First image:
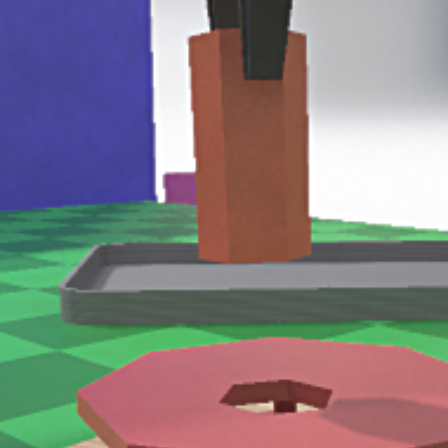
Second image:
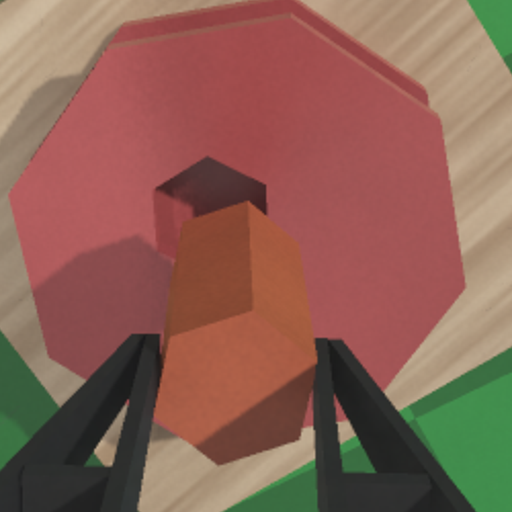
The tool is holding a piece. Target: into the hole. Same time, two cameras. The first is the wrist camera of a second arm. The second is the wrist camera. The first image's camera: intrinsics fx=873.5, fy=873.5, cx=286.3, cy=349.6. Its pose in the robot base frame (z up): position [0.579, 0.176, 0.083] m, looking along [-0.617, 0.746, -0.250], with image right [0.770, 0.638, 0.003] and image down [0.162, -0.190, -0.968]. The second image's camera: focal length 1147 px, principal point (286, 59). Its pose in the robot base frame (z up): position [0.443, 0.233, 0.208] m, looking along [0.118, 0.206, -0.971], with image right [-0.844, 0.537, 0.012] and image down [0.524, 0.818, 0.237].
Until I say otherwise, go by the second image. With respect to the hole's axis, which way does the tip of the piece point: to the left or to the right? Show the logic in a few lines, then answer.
Tip at (234, 264)
30 mm back along its center line: (235, 368)
If it were straight, that would be at (225, 373)
The difference has a component of 9.2 px to the right
At about 8.92 px/mm, that's 9.2 / 8.92 = 1.0 mm
Its back end leans asin(1.0 / 30) = 2° that way, so its tip points to the left
So: left

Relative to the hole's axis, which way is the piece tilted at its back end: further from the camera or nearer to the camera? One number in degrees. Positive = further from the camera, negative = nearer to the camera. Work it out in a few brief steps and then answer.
Tip at (234, 264)
30 mm back along its center line: (235, 368)
If it were straight, that would be at (225, 373)
The difference has a component of 6.6 px nearer to the camera
At about 8.09 px/mm, that's 6.6 / 8.09 = 0.8 mm
Its back end leans asin(0.8 / 30) = 2° that way, so its tip points further from the camera
So: -2

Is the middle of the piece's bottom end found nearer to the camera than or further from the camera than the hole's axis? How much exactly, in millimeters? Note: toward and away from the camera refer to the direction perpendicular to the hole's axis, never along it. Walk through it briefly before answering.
The second image: tip at (234, 264), hole at (210, 217)
The first image: tip at (255, 256), hole at (277, 396)
Let g be the gap along the axis, d the offset away from the second image's camera, and s the offset to the right in the second image
s ≈ 4.1 mm
In the second image it looks 5.8 mm out along the axis: 0.37 g + 0.93 d - 0.03 s = 5.8
In the first image it looks 23.2 mm out along the axis: 0.95 g + 0.06 d + 0.3 s = 23.2
Solving: g = 23.3 mm, d = -2.9 mm
So: nearer, 2.9 mm

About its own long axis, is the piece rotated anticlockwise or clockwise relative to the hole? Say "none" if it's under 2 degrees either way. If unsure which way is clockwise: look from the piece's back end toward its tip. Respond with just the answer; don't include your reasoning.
clockwise

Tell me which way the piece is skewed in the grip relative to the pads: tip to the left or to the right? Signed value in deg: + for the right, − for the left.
-2

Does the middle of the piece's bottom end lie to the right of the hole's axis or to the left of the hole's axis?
right

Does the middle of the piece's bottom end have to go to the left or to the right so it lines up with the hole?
left
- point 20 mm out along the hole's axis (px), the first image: (277, 279)
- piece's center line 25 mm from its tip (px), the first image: (249, 100)
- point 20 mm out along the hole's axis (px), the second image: (203, 270)
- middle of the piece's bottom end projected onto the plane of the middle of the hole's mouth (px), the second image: (239, 203)
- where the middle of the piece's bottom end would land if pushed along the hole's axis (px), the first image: (256, 389)

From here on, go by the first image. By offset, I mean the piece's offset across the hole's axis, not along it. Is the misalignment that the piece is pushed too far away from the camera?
Yes

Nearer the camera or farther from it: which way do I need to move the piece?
Nearer the camera.

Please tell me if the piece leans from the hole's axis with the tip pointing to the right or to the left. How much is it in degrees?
right, 2 degrees
